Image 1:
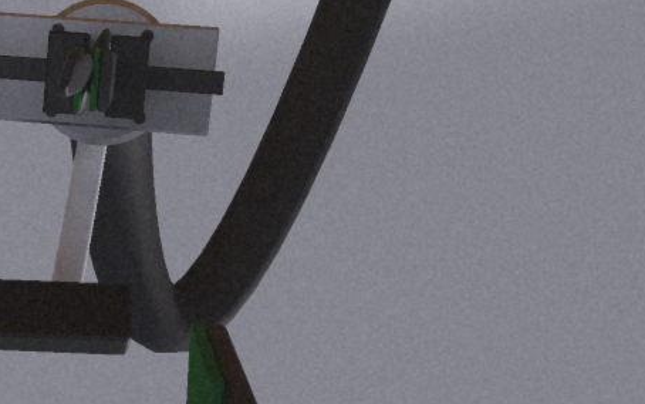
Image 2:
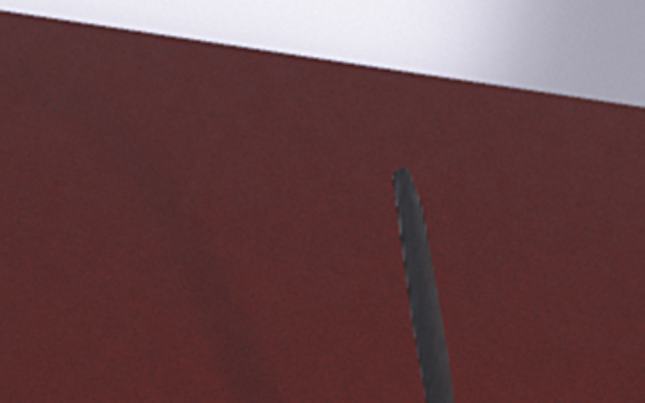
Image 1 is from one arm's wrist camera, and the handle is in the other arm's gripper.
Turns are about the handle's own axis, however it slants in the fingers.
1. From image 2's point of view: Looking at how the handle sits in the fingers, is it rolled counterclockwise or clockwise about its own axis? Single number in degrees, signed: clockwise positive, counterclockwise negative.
-15

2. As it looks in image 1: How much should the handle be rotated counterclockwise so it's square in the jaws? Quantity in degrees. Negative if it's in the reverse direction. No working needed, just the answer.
15

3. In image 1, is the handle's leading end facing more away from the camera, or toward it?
toward

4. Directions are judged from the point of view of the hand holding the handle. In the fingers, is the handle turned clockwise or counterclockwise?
counterclockwise

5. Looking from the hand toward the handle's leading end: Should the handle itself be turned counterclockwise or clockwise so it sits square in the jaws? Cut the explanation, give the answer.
clockwise
